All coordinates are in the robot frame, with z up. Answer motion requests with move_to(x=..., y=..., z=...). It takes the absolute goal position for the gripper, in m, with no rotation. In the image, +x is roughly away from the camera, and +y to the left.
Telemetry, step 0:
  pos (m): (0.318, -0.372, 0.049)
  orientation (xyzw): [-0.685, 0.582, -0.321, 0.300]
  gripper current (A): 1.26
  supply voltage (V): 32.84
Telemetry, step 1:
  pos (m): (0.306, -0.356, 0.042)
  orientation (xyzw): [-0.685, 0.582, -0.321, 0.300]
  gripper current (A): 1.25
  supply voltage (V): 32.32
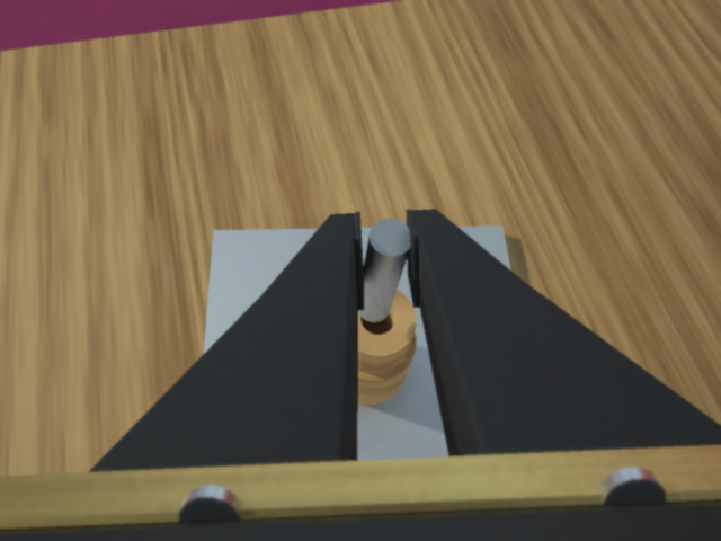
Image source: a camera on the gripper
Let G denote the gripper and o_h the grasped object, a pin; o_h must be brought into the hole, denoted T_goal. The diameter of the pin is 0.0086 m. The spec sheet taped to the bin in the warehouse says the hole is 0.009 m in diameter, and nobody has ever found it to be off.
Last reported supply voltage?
32.32 V
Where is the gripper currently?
(0.306, -0.356, 0.042)
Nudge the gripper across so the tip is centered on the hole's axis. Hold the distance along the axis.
move_to(x=0.306, y=-0.358, z=0.042)
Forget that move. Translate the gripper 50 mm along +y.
move_to(x=0.306, y=-0.306, z=0.042)
